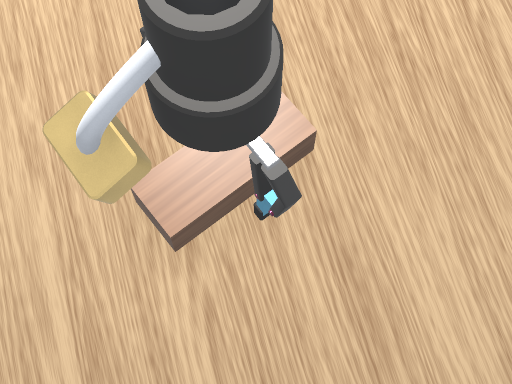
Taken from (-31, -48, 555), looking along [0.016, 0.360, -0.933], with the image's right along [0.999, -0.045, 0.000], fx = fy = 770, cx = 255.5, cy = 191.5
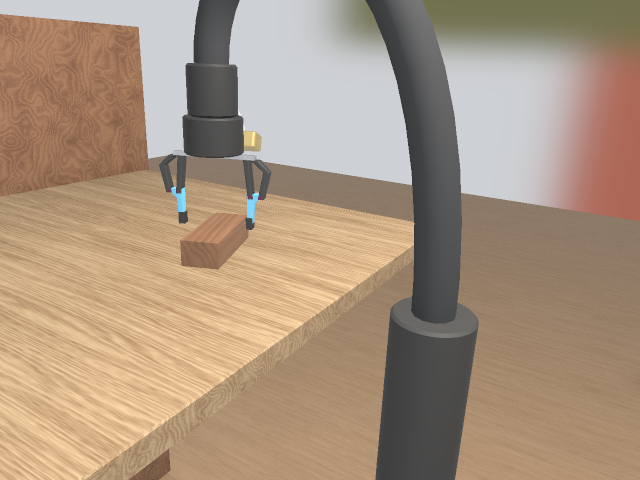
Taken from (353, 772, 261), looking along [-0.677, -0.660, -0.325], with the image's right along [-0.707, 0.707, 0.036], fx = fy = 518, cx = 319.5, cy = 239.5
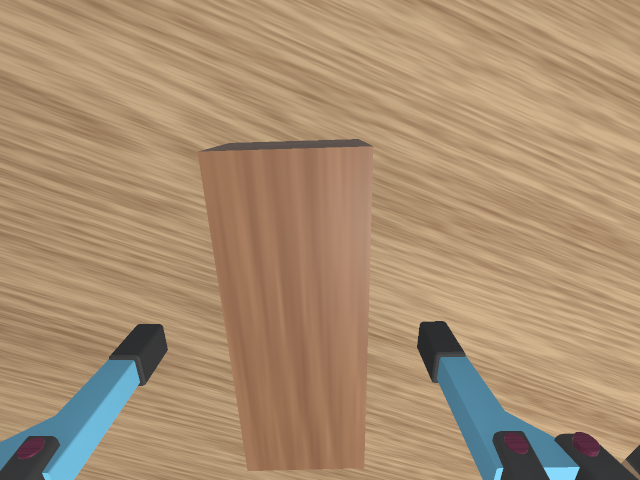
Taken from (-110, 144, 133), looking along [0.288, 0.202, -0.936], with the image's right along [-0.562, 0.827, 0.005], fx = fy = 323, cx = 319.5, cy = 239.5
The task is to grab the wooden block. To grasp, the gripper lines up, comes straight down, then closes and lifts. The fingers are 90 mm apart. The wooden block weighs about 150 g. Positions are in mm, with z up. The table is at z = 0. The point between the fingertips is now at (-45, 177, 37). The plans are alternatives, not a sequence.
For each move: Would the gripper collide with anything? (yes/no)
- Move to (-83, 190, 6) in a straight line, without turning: yes
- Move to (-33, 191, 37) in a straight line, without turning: no
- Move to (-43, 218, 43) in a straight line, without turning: no
